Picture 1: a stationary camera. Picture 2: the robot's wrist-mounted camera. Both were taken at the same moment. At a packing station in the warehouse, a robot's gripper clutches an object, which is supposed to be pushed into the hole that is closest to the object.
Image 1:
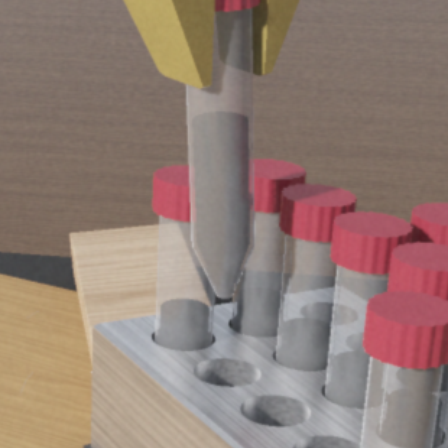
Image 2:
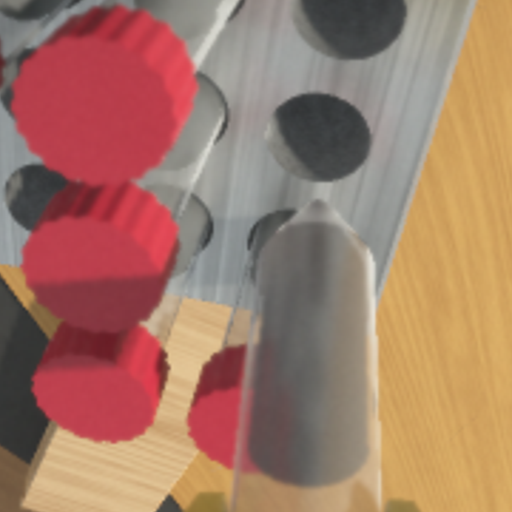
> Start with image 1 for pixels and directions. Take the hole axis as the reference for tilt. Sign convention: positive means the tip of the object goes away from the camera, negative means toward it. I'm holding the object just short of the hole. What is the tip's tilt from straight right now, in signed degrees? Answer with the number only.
4

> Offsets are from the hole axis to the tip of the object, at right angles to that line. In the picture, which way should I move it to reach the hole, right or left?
right

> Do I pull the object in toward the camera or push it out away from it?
Push it out away from the camera, 1.9 mm.

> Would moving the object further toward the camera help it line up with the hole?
No

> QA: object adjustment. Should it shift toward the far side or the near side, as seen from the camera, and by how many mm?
Far side, 1.9 mm

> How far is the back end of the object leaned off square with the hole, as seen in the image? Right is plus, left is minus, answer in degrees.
-4°
